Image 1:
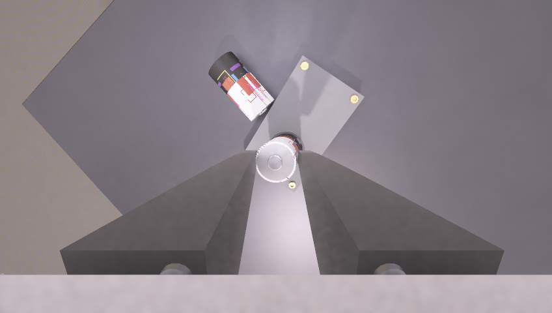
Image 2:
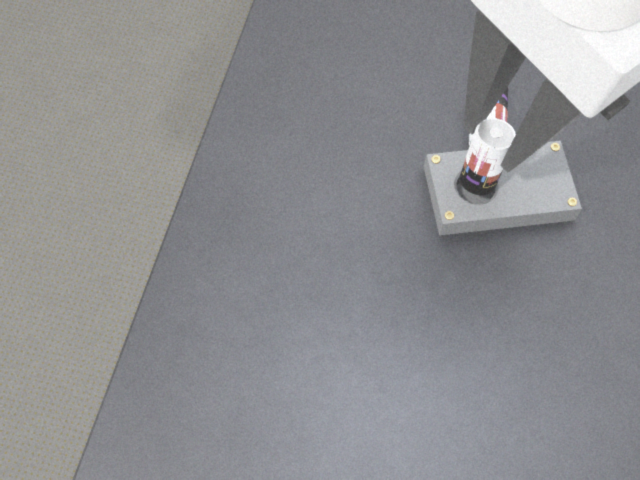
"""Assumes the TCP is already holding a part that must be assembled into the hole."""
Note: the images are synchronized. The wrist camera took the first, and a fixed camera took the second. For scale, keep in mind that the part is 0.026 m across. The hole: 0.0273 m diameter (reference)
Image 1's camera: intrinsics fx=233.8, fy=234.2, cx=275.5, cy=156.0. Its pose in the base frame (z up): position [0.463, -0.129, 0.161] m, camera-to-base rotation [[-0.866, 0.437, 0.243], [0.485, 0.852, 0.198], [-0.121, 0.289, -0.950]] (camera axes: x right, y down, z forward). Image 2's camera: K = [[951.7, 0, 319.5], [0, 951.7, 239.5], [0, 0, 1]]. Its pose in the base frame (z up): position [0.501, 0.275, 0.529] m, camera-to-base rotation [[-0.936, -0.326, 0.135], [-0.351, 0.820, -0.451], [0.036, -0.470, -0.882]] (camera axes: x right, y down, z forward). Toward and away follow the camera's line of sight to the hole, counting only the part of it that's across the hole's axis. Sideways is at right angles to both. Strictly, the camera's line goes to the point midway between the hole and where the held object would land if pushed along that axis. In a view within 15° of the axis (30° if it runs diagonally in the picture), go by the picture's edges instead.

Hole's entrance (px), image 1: [286, 149]
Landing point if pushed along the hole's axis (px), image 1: [285, 148]

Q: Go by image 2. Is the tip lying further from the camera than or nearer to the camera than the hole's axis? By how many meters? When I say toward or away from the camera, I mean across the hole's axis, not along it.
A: Further, 0.001 m
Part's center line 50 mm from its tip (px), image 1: [275, 162]
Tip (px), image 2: [478, 180]
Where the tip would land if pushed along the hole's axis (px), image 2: [476, 184]
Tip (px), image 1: [285, 149]
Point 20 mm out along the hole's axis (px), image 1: [284, 156]

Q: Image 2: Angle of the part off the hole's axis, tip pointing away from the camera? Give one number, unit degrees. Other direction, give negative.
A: -7

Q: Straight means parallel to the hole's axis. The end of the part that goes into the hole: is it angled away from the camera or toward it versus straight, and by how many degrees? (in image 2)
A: Toward the camera, 7°
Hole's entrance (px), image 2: [476, 185]
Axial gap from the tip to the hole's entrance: 0.005 m
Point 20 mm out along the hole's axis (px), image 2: [481, 169]
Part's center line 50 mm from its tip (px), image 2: [496, 133]

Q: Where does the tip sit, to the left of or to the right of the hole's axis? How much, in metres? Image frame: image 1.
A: Left, 0.001 m

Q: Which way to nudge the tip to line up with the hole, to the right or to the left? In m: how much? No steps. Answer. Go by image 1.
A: Right, 0.001 m
